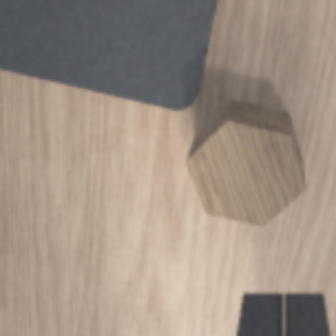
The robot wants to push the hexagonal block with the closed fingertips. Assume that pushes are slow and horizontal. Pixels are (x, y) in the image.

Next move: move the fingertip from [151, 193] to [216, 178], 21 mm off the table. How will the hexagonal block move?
It slides along with almost no turn.
